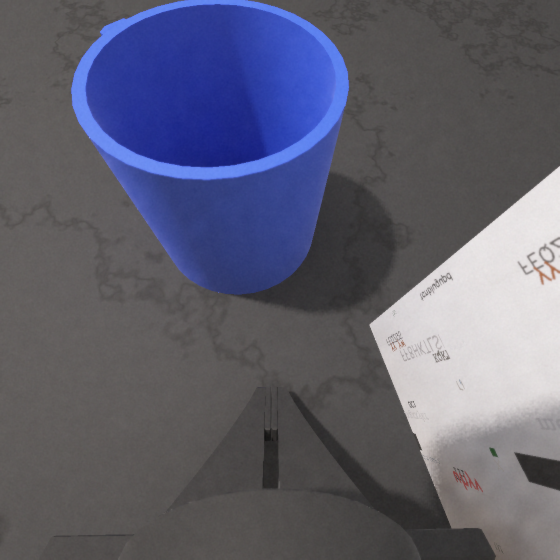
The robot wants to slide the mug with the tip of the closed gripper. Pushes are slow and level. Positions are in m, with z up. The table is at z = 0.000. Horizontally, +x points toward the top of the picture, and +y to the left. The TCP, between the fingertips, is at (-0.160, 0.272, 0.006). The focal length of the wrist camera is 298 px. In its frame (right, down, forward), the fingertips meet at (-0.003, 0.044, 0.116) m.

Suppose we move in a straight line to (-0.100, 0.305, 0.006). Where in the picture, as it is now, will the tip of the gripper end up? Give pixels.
(201, 254)

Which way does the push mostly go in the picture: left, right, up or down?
up

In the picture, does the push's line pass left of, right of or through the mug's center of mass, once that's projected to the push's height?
Left of it

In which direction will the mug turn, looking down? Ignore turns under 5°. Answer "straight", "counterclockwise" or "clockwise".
clockwise

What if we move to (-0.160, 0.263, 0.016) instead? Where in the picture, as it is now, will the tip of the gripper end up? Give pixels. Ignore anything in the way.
(296, 390)
